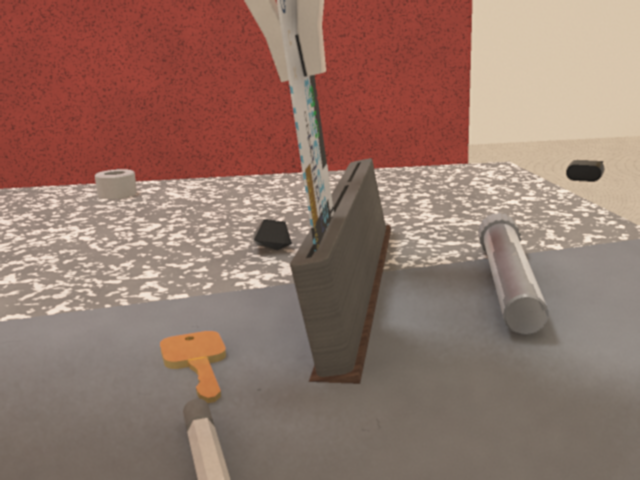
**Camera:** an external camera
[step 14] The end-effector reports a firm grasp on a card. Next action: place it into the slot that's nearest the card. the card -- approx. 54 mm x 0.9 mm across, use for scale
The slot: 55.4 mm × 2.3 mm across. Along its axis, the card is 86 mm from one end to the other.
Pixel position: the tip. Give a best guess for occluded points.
(325, 230)

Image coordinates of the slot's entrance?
(320, 235)

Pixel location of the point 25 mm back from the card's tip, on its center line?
(315, 167)

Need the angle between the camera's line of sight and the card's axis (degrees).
75

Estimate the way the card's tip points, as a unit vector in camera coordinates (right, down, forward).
[0.14, 0.95, 0.27]

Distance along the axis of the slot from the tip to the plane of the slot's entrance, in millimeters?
1.7 mm

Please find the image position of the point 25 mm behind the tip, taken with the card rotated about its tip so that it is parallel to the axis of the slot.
(310, 168)

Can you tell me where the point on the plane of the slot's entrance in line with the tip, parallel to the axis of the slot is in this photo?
(326, 234)

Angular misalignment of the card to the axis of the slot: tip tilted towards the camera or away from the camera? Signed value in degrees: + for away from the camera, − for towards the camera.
1

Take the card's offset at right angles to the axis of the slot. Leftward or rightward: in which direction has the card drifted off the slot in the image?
Rightward

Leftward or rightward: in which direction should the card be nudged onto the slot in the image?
Leftward

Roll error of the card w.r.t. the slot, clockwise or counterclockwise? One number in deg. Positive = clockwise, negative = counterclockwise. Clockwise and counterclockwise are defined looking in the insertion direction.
-1

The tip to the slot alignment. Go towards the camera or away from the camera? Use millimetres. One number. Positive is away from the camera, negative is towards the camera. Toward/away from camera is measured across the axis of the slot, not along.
0.7

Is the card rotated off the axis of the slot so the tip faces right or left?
left

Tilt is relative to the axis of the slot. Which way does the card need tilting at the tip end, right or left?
Right

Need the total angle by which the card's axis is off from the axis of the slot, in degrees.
5
